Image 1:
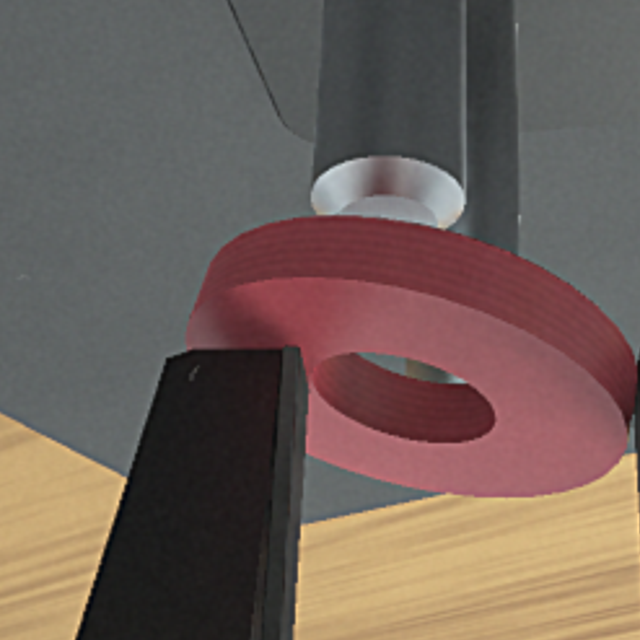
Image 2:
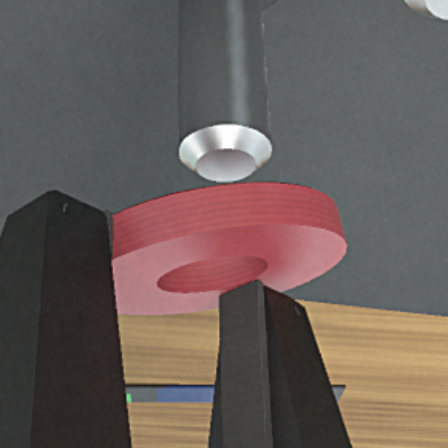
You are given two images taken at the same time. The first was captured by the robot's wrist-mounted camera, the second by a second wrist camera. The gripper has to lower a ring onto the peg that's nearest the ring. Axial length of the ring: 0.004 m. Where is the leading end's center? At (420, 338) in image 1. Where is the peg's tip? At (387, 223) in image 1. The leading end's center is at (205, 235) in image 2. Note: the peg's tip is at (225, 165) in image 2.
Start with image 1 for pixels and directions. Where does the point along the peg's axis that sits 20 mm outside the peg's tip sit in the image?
(377, 509)
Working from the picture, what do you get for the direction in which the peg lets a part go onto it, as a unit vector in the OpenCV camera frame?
[0.00, -0.86, 0.51]
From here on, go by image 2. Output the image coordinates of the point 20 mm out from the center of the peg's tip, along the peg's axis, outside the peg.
(232, 337)
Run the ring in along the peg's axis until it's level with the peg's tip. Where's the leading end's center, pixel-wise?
(203, 161)
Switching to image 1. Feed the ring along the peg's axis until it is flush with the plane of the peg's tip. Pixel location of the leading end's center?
(423, 214)
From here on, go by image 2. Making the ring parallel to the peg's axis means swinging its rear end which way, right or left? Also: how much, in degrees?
9° left
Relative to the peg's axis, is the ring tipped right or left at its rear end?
Right
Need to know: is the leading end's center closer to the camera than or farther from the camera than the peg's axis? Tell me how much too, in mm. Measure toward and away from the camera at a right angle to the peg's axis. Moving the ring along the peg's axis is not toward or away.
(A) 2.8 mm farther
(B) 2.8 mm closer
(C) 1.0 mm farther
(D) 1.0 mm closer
D
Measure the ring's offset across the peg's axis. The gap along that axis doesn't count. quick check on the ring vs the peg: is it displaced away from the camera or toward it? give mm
toward the camera, 1.0 mm
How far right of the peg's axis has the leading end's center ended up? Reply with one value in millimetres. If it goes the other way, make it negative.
-2.4
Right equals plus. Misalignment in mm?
-2.4 mm
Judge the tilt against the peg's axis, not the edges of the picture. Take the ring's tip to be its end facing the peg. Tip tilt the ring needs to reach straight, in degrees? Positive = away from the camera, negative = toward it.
+10°
